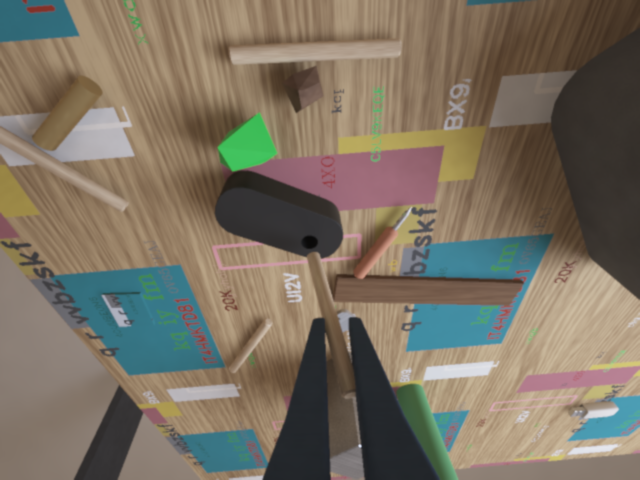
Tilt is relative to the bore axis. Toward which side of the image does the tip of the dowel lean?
Left
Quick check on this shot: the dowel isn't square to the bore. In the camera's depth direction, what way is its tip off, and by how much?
Toward the camera, 7°
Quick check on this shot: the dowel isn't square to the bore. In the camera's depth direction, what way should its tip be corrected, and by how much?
Away from the camera, 7°
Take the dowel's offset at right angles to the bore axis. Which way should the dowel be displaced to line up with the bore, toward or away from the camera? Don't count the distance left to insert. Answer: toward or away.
toward
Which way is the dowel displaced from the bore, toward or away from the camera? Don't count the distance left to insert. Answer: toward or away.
away
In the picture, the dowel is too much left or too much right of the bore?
Too much right
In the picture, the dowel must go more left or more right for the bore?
More left
